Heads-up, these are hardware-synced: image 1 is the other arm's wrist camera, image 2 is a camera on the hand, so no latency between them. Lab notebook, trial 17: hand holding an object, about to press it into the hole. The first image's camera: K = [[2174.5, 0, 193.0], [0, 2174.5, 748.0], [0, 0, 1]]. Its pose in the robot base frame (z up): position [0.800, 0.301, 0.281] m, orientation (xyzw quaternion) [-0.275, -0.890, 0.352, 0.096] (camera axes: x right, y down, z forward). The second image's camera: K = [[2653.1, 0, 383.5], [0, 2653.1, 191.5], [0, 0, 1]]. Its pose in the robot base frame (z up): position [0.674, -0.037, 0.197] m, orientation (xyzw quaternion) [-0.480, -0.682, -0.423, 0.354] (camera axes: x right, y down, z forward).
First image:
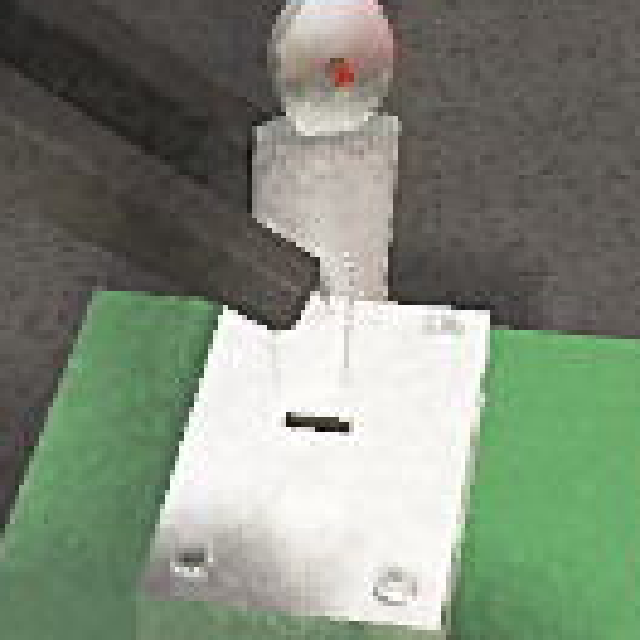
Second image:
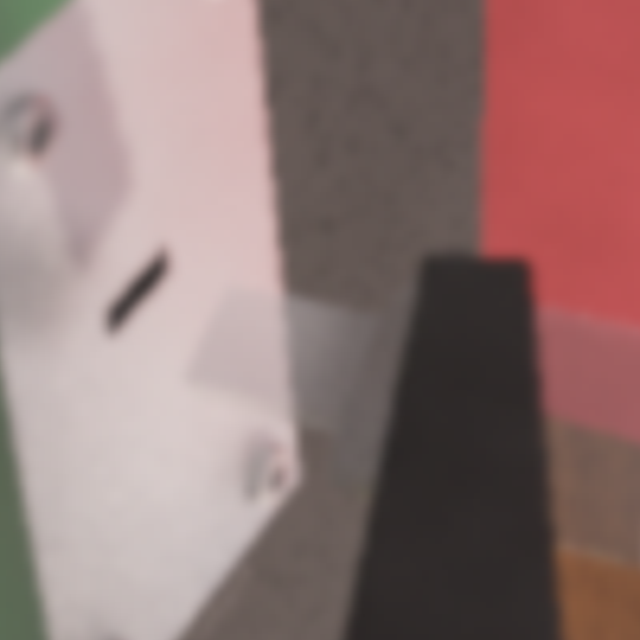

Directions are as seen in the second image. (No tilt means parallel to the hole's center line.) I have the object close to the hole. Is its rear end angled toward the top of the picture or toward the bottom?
Top
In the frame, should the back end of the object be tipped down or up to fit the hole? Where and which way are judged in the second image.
down
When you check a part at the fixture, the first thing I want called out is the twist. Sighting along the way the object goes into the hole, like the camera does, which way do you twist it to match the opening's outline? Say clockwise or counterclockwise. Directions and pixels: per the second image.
clockwise
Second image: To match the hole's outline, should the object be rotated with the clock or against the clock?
with
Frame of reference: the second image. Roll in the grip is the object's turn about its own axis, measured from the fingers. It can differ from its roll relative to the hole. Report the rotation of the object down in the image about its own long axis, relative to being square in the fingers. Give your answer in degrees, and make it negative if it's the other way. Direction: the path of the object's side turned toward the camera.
30.2
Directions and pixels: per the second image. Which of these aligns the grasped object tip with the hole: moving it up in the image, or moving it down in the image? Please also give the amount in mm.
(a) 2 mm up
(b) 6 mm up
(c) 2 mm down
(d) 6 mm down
a
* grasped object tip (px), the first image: (311, 392)
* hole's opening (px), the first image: (318, 423)
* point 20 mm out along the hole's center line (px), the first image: (321, 289)
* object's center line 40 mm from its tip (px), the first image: (329, 91)
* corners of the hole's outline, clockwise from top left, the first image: (286, 412), (353, 419), (350, 433), (282, 426)
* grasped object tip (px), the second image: (209, 339)
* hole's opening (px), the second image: (138, 291)
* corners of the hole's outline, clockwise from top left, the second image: (166, 241), (170, 272), (108, 342), (104, 310)
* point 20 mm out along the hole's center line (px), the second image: (388, 365)
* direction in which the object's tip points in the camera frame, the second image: [-0.90, -0.19, 0.39]
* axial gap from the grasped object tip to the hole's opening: 6 mm
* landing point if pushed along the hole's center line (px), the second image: (135, 316)
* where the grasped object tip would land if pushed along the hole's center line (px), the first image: (310, 431)
